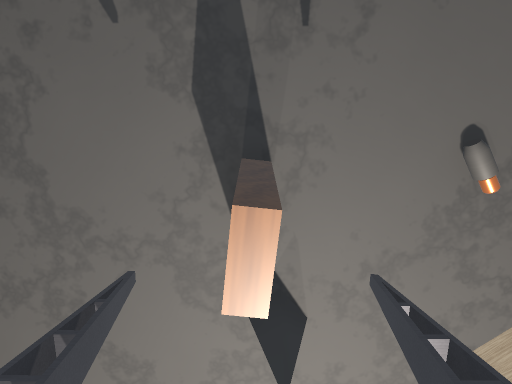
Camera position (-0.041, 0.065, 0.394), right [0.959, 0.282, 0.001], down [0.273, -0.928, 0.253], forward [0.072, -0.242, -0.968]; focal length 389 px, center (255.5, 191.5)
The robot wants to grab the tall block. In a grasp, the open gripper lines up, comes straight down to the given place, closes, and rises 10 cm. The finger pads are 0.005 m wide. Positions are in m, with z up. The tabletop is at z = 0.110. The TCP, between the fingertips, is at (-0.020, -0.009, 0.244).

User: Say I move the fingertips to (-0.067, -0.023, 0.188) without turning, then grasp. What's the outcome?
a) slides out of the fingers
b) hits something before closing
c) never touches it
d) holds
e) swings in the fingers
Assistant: b

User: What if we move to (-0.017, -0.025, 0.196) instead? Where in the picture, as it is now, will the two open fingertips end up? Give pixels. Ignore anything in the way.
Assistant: (160, 262) and (339, 264)
